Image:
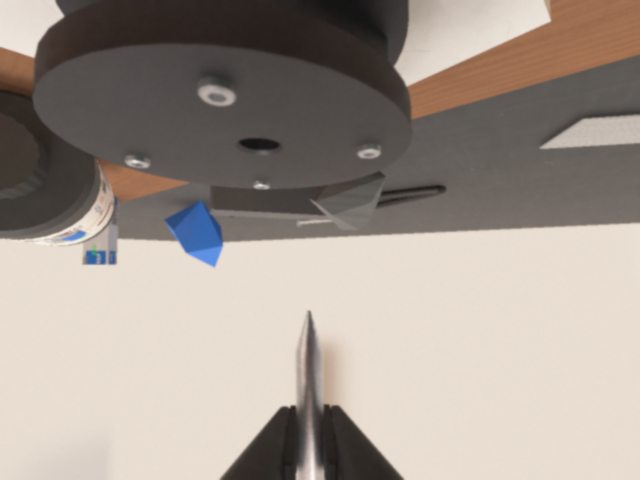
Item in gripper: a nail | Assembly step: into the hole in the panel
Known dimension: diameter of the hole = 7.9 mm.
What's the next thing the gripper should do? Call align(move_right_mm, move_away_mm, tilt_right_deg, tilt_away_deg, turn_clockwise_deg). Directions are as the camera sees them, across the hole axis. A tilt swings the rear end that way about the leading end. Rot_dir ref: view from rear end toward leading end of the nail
align(-9.9, -5.7, -1, -10, 0)
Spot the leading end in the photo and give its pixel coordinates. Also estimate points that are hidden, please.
(308, 311)
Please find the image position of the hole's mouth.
(259, 147)
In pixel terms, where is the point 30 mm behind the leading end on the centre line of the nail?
(310, 440)
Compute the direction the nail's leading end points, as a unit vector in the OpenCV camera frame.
[0.00, -0.99, -0.12]
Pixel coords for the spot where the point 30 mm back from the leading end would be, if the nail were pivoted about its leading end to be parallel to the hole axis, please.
(309, 459)
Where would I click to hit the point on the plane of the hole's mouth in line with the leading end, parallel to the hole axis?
(308, 158)
